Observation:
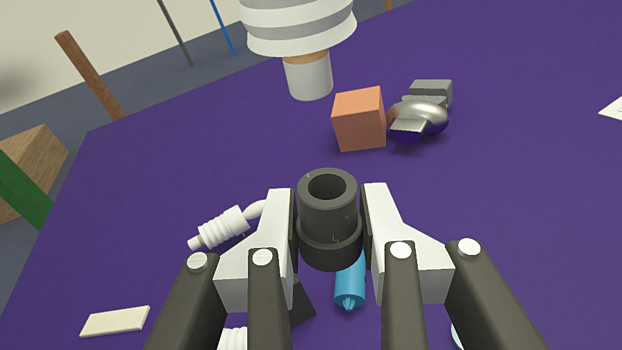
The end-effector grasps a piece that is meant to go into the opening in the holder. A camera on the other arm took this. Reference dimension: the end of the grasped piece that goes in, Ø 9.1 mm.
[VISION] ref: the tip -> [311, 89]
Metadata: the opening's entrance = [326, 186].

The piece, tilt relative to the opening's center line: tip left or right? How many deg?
5° right

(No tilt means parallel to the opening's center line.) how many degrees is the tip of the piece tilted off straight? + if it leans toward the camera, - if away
-2°

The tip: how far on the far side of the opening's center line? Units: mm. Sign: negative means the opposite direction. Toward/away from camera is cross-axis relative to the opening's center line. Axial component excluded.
0.2

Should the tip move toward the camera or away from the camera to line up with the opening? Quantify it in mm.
0.2 mm toward
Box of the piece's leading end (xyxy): [291, 79, 332, 100]
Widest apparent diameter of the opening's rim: 39 px
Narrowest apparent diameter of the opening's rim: 26 px
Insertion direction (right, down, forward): [0.07, 0.76, 0.64]
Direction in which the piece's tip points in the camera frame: [0.16, 0.73, 0.66]
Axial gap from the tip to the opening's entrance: 27.1 mm
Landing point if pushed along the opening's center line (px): [319, 186]
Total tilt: 6°
